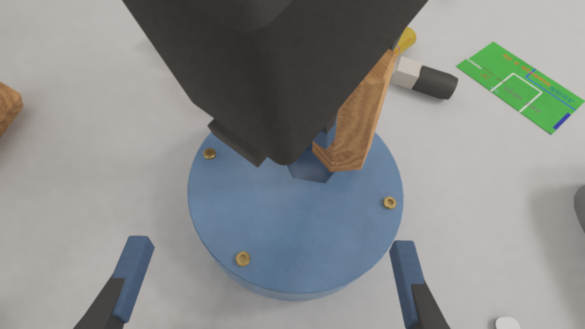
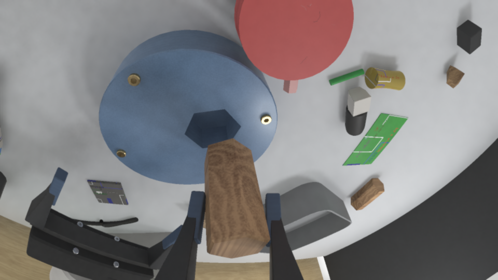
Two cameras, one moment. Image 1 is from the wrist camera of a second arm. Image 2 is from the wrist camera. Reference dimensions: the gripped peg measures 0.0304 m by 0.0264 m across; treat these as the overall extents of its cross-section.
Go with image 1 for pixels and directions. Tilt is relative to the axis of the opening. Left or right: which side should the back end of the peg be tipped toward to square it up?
Right
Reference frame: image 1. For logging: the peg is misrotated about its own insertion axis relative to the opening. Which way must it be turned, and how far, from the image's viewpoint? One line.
clockwise 12 degrees
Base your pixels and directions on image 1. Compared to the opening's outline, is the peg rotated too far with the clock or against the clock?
against
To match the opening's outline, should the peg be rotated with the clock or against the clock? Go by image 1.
with
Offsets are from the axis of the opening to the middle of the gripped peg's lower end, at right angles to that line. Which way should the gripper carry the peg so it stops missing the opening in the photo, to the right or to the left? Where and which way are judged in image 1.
It should carry it to the left.
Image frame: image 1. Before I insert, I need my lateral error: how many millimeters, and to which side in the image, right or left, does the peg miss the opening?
14.1 mm, right
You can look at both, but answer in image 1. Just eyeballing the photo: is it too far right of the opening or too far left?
It's too far right.
